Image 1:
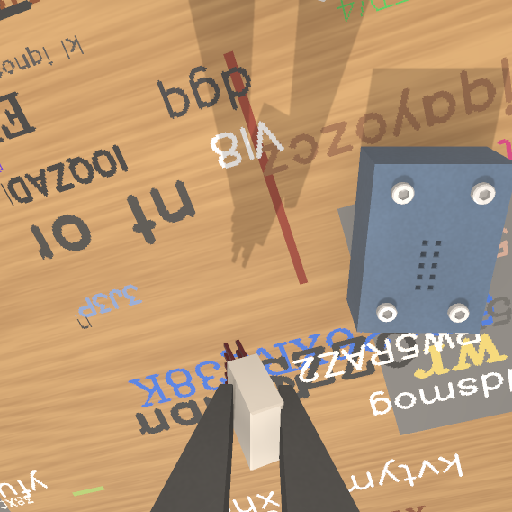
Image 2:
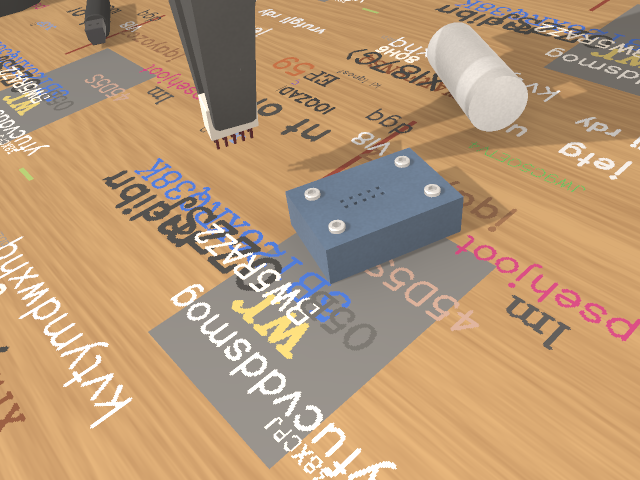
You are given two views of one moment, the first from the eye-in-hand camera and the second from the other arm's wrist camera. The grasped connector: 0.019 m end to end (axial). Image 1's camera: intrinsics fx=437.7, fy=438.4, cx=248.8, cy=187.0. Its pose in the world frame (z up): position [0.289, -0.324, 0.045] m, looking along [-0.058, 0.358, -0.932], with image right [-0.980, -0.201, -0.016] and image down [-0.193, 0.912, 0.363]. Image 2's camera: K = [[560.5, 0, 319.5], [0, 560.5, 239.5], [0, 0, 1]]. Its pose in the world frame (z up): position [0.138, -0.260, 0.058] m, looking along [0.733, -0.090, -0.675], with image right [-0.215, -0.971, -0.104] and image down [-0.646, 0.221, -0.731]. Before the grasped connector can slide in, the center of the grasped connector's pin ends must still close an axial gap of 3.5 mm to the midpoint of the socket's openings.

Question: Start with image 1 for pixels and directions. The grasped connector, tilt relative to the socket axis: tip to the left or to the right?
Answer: left
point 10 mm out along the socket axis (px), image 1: (448, 295)
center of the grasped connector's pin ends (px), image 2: (233, 139)
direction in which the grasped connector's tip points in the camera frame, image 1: [-0.36, -0.35, 0.87]
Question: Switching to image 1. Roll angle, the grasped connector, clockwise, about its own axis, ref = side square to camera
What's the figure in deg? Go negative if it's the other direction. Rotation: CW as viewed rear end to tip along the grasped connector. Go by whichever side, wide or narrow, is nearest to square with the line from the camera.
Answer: 18
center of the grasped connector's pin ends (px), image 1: (231, 362)
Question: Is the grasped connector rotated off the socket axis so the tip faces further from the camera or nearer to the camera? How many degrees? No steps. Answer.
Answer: 6 degrees nearer
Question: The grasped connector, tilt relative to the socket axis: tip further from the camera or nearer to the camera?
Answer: nearer
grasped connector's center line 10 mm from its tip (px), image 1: (248, 398)
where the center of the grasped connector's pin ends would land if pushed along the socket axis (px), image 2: (236, 149)
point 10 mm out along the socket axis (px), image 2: (360, 164)
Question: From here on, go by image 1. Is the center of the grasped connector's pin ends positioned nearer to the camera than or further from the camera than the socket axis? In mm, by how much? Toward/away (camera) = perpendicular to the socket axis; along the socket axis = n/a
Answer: 11.1 mm further
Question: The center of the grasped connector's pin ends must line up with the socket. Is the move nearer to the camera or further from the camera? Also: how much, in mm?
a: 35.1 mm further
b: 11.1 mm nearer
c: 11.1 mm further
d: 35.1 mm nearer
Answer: b
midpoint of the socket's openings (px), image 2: (362, 196)
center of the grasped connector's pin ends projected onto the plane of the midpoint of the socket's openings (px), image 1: (232, 350)
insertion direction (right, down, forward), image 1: [0.02, -0.36, 0.93]
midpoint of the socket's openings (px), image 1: (428, 265)
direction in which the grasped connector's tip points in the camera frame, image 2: [-0.05, 0.45, 0.89]
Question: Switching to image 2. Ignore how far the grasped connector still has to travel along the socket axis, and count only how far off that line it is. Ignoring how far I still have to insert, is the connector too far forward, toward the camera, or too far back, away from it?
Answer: It's too far back.
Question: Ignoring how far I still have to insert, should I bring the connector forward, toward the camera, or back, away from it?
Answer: I should bring it forward.
